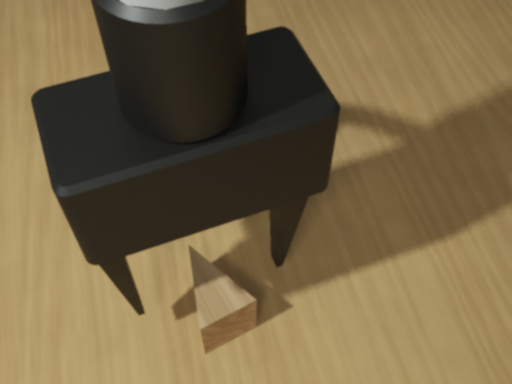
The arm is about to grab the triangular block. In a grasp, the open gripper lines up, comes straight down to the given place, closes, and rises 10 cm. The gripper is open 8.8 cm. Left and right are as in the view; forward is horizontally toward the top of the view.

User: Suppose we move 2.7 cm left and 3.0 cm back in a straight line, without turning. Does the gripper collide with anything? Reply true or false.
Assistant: true
